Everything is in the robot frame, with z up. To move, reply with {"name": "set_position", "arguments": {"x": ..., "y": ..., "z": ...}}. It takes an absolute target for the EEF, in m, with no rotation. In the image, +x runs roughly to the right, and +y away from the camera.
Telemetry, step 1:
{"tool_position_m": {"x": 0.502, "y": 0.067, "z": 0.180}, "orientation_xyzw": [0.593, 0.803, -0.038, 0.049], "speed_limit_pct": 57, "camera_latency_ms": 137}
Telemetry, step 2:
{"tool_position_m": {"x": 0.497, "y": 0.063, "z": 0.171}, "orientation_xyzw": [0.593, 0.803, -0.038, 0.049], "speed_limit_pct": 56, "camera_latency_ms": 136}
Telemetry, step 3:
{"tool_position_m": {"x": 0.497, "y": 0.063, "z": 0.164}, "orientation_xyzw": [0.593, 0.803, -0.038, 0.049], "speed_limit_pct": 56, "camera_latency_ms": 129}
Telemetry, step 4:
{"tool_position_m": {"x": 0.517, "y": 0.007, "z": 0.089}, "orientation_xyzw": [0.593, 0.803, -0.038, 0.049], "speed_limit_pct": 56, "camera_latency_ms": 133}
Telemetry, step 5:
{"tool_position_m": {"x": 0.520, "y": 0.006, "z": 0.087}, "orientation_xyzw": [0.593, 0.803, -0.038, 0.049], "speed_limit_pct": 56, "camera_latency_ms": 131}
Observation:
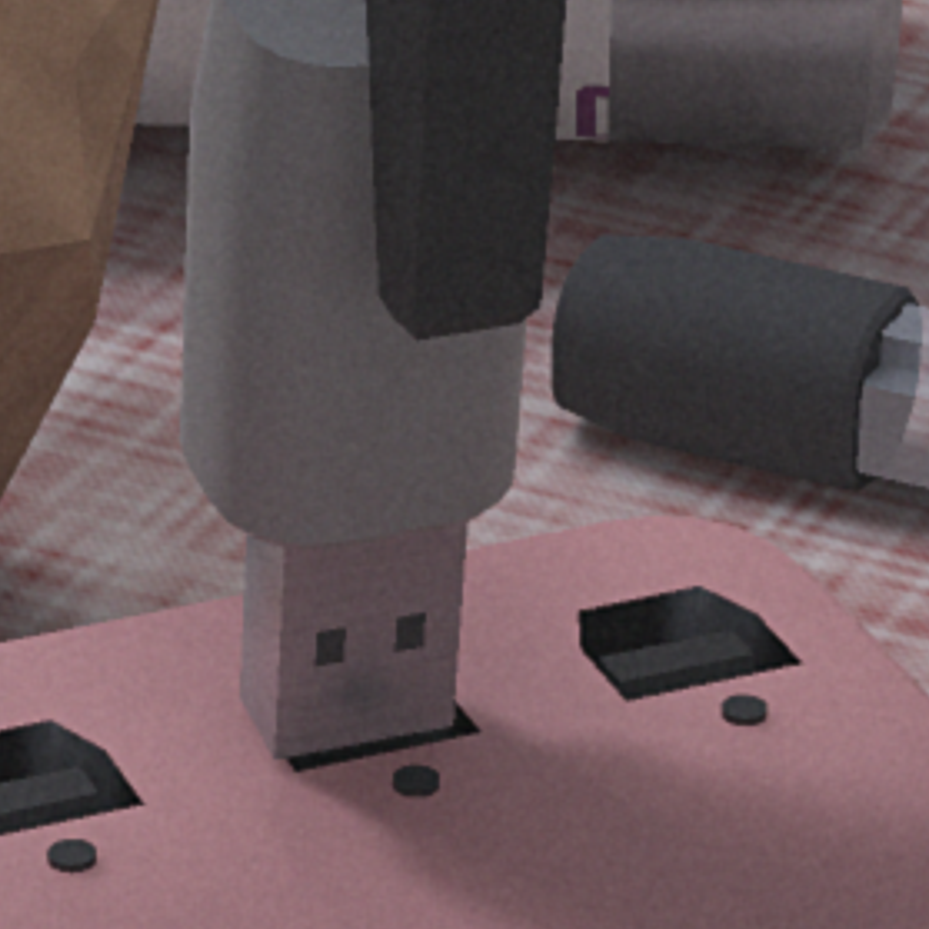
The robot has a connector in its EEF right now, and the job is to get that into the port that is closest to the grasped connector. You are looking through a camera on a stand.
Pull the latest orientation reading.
[0.593, 0.803, -0.038, 0.049]
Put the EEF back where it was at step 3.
{"name": "set_position", "arguments": {"x": 0.497, "y": 0.063, "z": 0.164}}
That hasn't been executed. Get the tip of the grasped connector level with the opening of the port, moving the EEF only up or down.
{"name": "set_position", "arguments": {"x": 0.520, "y": 0.006, "z": 0.086}}
